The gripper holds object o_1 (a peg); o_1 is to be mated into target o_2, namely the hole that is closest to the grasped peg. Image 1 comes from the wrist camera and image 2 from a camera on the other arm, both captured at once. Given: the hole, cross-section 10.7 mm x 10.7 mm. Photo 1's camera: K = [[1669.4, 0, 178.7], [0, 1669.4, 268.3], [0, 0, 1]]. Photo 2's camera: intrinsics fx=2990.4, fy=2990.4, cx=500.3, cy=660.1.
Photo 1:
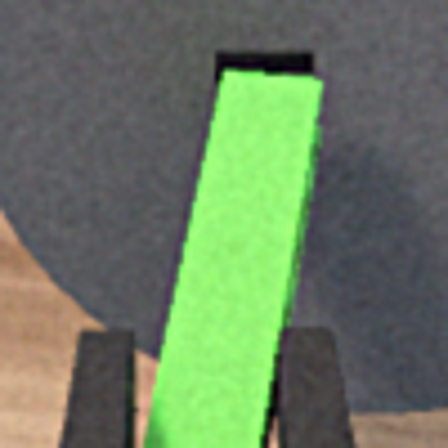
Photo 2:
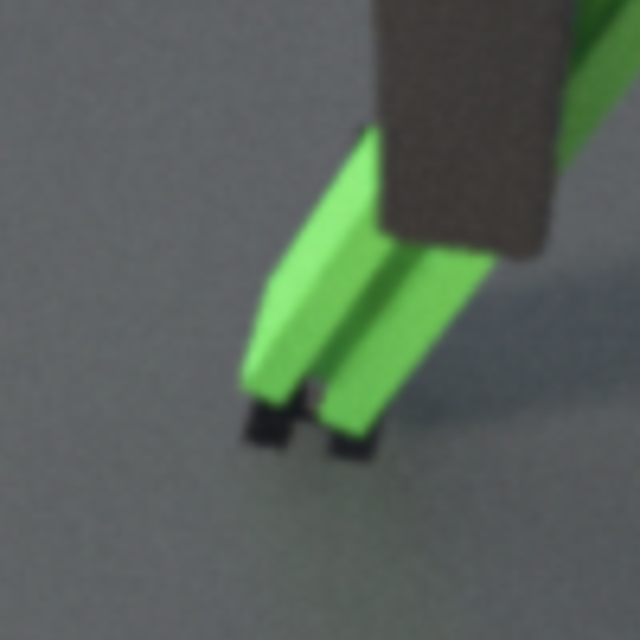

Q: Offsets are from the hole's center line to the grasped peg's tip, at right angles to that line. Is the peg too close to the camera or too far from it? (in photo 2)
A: Too far
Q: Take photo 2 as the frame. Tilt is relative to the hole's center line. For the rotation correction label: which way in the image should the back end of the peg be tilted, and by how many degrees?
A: Left, 19°
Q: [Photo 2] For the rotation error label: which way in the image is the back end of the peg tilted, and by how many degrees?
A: Right, 19°
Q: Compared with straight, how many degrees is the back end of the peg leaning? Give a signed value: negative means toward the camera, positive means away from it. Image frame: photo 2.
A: -14°
